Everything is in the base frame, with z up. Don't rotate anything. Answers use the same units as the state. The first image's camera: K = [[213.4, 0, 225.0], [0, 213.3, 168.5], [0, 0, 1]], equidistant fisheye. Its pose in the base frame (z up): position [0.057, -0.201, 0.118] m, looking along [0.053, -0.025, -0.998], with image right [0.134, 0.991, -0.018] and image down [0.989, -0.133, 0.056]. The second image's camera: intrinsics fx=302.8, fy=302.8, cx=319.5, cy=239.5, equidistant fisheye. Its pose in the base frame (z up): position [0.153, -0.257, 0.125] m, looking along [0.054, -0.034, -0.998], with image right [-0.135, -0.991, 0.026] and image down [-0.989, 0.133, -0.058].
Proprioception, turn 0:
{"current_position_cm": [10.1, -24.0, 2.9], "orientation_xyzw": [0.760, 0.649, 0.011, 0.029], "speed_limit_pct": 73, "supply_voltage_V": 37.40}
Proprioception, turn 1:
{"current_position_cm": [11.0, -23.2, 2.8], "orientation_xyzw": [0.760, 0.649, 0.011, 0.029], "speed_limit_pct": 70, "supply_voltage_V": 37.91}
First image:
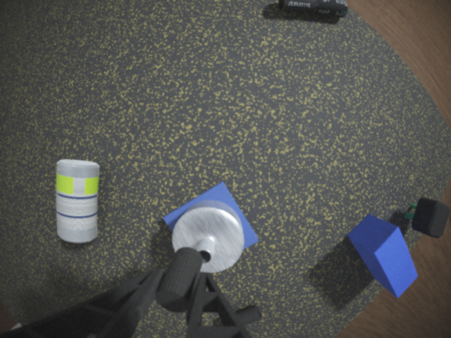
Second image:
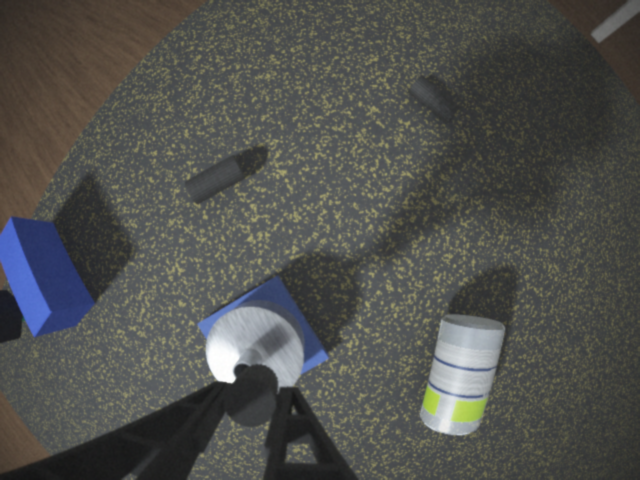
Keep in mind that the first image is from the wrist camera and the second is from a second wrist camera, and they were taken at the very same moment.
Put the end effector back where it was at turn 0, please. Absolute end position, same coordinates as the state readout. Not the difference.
[10.1, -24.0, 2.9]
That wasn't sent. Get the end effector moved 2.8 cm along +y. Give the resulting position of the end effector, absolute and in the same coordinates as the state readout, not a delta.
[11.0, -20.4, 2.8]
